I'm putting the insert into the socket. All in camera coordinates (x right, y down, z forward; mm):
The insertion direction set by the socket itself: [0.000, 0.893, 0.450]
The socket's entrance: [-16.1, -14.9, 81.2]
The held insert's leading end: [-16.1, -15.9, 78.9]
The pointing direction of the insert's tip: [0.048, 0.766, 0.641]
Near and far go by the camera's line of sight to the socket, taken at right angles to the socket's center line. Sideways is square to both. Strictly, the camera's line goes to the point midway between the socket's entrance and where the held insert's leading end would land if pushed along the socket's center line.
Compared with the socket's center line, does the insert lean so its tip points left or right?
Right
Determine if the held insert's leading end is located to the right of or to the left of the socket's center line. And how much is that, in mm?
Left, 0.4 mm
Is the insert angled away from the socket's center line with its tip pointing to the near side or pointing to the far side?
Far side
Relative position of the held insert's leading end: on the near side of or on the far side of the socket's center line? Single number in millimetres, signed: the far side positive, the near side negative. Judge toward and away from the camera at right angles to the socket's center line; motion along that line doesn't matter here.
-1.6
